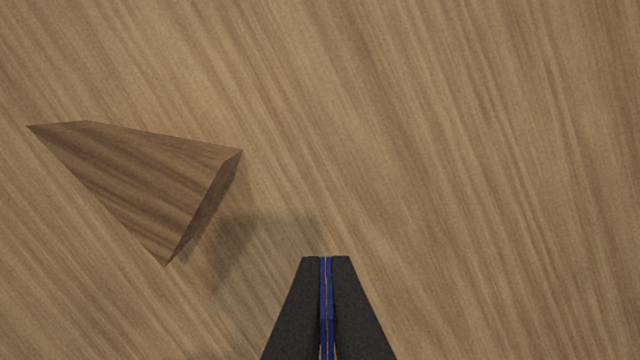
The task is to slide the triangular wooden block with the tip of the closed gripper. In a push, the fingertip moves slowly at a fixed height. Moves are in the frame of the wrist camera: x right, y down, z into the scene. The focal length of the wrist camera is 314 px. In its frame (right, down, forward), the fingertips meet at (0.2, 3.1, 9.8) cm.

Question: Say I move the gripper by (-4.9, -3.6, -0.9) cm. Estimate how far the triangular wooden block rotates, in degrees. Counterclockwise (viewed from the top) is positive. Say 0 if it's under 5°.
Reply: 34

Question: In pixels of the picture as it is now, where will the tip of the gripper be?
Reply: (154, 162)

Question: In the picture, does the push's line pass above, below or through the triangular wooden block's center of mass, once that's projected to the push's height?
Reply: Above it
